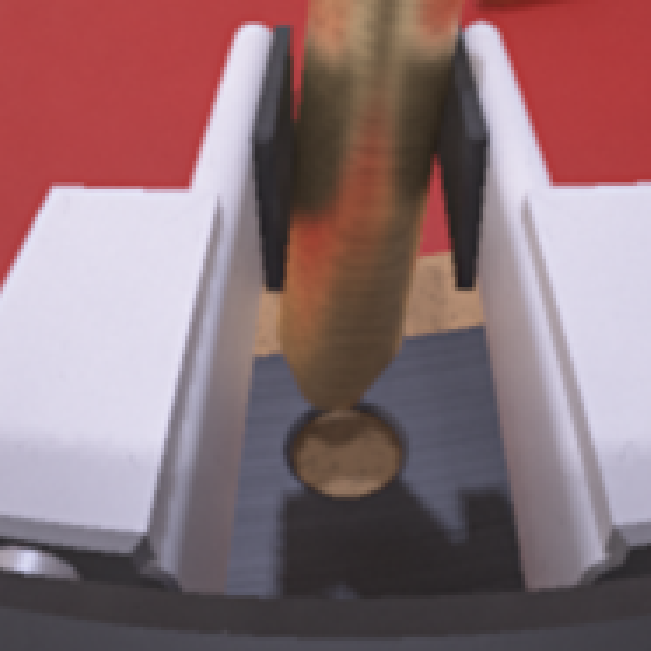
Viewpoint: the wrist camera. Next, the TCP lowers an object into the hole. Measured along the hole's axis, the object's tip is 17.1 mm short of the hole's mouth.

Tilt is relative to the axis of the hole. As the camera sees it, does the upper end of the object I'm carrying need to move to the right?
No
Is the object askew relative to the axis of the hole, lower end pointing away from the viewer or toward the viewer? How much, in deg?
9° toward
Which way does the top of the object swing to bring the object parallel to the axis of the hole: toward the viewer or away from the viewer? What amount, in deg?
9° toward
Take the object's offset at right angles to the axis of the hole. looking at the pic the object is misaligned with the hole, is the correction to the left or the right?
to the right
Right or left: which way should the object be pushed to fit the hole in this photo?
It should be pushed to the right.
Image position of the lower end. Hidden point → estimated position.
[331, 389]
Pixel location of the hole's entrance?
[346, 447]
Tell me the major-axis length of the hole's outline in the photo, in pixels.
111
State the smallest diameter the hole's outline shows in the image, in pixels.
88
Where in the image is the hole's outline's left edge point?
[291, 448]
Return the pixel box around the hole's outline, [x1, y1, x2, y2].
[291, 404, 402, 492]
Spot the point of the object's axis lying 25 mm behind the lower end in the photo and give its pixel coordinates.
[350, 256]
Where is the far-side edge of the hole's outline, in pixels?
[344, 404]
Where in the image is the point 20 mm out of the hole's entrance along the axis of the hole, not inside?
[344, 373]
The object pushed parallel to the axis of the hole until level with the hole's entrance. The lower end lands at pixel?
[334, 451]
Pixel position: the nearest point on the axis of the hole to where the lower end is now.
[344, 385]
